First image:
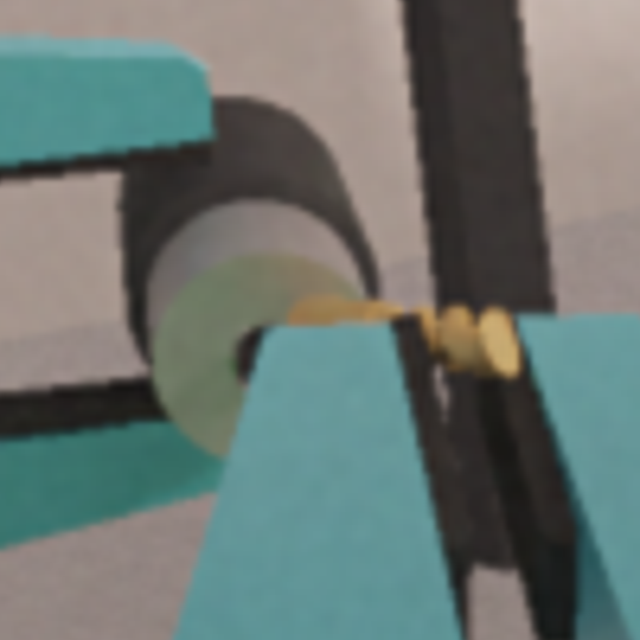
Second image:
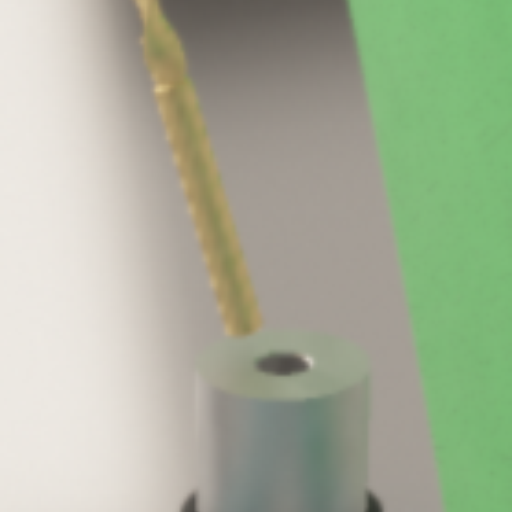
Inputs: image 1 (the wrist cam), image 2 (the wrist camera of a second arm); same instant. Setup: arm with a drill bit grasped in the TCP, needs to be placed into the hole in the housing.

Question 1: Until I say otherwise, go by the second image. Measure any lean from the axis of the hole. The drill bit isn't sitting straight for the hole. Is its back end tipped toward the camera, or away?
Away

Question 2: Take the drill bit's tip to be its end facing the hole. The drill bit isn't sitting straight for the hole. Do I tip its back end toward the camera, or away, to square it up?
Toward

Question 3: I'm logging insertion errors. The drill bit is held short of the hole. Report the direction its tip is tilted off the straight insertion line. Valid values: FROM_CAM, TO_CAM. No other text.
TO_CAM

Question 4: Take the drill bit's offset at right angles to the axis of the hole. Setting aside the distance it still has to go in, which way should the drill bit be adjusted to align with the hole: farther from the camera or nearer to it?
Nearer

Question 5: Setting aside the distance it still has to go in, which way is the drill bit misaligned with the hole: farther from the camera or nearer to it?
Farther

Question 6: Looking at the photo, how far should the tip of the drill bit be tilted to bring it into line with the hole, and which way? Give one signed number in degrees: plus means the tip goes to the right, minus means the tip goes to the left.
-15°

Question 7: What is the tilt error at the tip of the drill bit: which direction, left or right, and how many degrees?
Right, 15°

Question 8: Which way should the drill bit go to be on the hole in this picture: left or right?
right

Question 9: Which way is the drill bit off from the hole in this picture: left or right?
left
